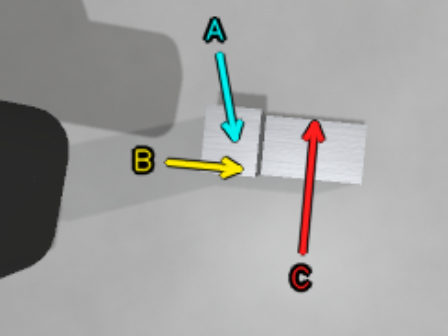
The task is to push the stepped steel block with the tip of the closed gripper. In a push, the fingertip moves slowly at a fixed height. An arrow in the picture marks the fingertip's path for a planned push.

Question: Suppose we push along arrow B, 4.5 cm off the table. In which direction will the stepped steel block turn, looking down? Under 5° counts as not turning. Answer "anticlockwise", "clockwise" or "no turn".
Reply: anticlockwise
